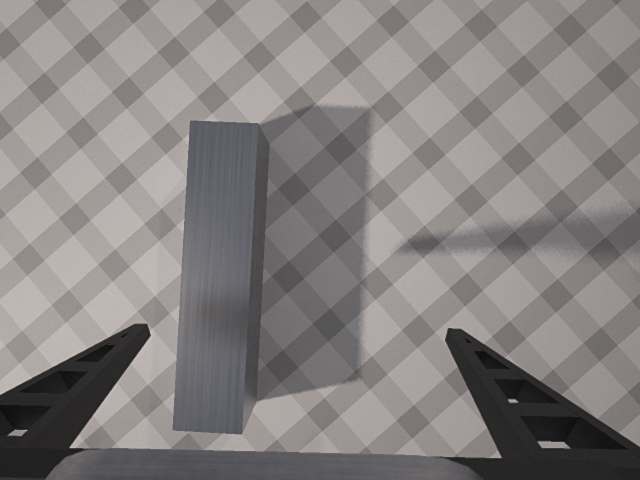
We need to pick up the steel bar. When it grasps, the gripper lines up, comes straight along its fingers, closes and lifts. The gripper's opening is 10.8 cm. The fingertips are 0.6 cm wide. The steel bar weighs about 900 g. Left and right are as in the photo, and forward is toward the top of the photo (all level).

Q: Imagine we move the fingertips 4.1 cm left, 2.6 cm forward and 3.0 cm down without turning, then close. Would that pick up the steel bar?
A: Yes.
